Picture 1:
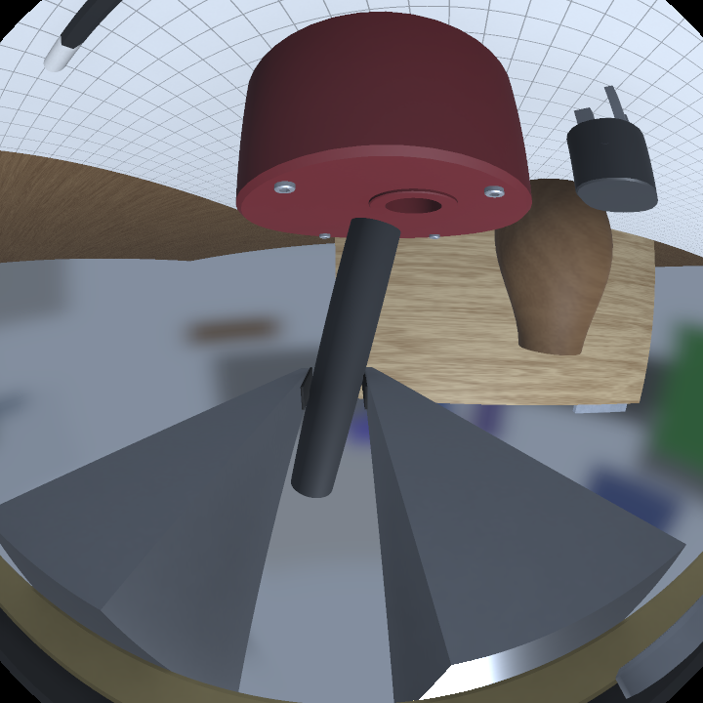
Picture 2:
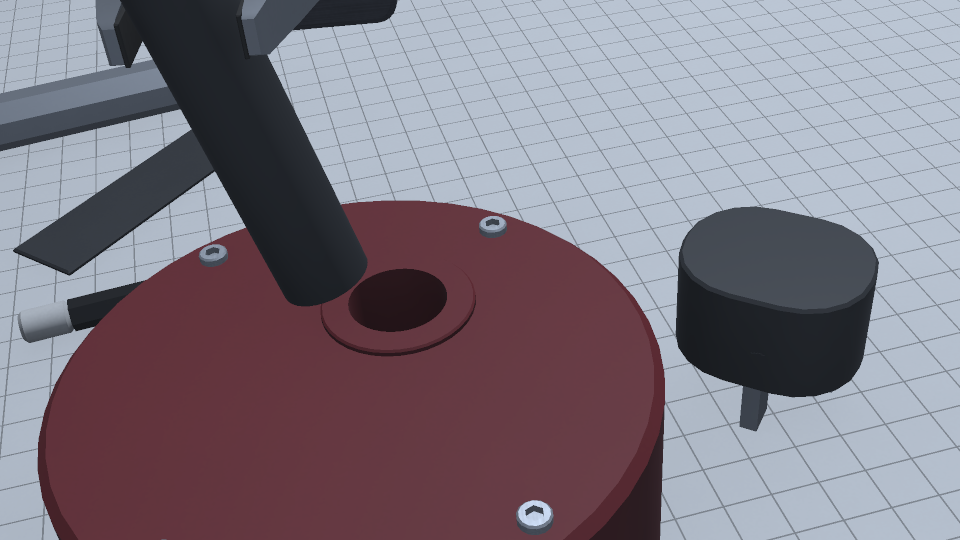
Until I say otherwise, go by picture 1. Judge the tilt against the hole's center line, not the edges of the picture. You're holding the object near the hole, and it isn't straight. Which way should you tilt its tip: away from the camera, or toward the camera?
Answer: toward

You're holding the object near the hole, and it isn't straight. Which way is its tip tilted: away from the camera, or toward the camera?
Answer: away

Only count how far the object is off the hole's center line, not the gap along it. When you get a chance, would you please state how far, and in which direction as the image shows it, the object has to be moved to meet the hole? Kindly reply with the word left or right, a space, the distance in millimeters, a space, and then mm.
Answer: right 12.8 mm

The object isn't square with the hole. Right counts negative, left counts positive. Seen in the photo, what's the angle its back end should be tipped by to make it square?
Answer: -14°

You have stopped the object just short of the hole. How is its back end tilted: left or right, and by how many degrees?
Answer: Left, 14°
